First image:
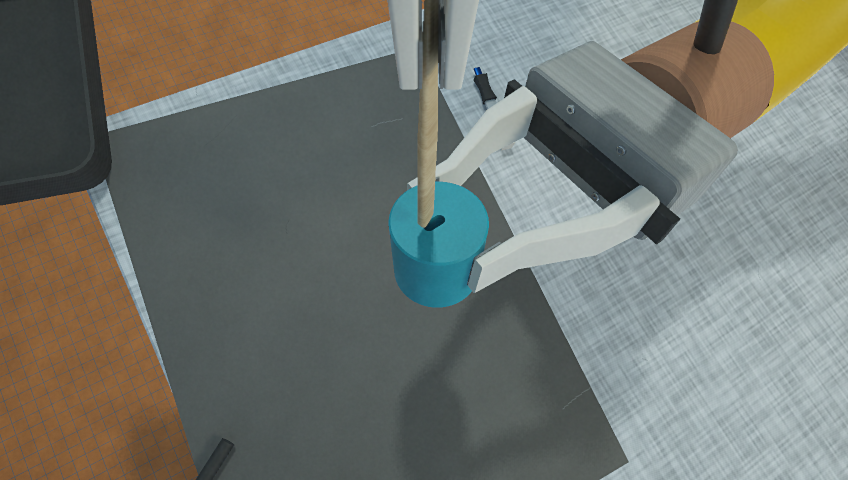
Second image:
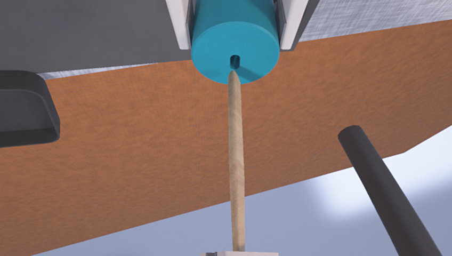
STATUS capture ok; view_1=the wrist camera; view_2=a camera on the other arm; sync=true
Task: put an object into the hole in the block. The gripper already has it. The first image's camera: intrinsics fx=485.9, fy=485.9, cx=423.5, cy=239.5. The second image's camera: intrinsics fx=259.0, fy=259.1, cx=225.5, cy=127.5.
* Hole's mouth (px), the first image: x=434, y=222
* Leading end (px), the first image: x=425, y=222
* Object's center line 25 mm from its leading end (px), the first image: x=426, y=185
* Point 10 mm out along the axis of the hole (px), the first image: x=434, y=209
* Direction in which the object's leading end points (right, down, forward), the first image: [-0.01, 0.52, 0.86]
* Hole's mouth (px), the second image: x=234, y=62
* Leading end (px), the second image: x=234, y=73
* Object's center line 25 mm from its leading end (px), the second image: x=235, y=116
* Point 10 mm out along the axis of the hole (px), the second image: x=235, y=78
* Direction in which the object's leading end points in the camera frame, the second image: [-0.01, -0.88, 0.47]
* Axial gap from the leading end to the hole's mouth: 3.8 mm
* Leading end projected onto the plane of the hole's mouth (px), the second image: x=233, y=68
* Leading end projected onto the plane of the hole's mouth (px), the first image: x=425, y=227
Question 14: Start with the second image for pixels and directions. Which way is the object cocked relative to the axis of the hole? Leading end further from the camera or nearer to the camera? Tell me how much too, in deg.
0.6° further
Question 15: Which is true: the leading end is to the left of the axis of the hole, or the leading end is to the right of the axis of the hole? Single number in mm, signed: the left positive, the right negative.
0.6
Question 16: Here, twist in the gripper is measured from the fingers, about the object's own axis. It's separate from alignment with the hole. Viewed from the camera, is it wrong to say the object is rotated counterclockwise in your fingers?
Yes
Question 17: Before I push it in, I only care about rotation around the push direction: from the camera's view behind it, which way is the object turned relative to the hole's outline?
Counterclockwise
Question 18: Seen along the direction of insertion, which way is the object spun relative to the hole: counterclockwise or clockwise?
It's spun counterclockwise.
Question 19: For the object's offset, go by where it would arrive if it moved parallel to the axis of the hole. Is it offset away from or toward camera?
Away
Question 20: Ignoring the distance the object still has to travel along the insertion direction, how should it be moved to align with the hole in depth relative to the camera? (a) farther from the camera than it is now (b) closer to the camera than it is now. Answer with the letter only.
b
